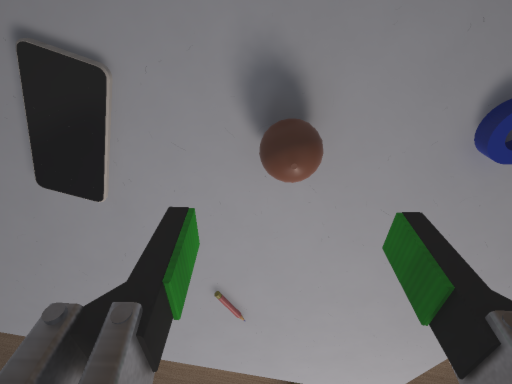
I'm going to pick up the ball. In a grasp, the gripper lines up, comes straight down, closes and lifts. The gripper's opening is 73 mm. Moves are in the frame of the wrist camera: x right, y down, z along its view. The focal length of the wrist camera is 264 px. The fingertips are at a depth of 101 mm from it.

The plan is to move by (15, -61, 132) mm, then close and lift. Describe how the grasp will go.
It's held firmly, and lifts cleanly.

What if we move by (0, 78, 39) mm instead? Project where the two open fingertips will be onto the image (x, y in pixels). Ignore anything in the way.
(213, 363) and (351, 366)

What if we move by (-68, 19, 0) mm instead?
(21, 276) and (211, 280)

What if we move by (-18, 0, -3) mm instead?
(147, 227) and (344, 231)

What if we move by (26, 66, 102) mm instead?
(260, 294) and (355, 296)

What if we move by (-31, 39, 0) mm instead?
(117, 329) and (308, 333)

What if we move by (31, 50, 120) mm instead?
(266, 266) and (353, 268)

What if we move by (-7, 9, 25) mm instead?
(193, 239) and (347, 242)
